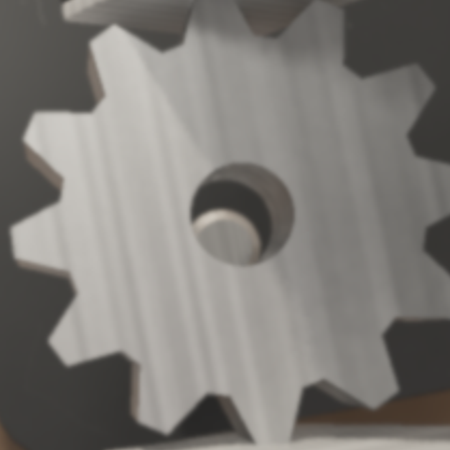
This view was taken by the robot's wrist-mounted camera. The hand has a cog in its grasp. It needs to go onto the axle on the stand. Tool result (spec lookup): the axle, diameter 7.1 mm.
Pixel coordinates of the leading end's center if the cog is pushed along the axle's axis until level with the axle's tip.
[191, 248]

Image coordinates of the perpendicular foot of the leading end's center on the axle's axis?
[264, 225]

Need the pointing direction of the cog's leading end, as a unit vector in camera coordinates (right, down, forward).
[0.04, 0.06, 1.00]

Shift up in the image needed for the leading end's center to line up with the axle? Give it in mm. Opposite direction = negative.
0.1

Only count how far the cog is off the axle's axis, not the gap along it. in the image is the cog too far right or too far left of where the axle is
too far left

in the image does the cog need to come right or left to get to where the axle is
right

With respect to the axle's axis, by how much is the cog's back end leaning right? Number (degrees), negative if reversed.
-1

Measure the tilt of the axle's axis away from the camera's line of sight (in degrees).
11 degrees

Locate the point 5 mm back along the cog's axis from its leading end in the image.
[234, 219]

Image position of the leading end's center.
[224, 226]

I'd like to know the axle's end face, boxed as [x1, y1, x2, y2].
[195, 219, 252, 275]

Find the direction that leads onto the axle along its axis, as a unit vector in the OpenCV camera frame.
[0.02, 0.06, 1.00]

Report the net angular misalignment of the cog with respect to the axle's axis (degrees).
1 degree
